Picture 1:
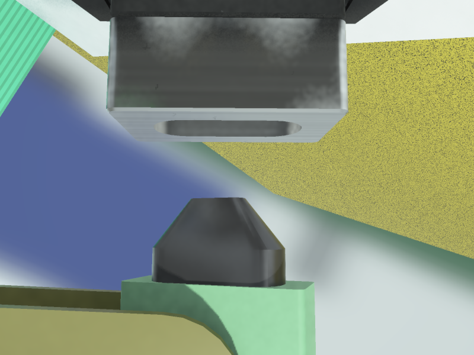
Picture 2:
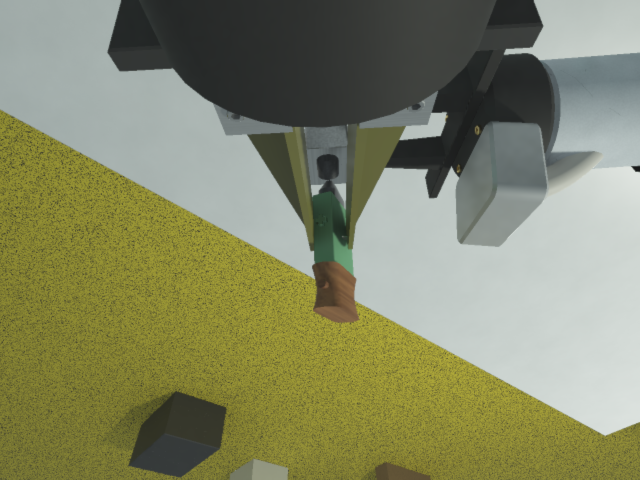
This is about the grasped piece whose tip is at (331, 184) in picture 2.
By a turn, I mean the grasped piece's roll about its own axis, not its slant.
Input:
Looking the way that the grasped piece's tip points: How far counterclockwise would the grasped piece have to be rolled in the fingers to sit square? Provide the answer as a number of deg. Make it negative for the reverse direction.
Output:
-20
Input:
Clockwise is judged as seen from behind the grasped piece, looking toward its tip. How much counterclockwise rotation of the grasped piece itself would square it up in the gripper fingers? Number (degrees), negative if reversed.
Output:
-20
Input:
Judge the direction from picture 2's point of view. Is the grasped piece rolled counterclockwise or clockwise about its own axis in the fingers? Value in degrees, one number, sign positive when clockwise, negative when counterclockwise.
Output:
-20
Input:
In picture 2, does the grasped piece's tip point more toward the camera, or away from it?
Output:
away
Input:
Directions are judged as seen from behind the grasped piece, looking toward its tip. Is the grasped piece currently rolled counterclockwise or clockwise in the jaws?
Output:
counterclockwise
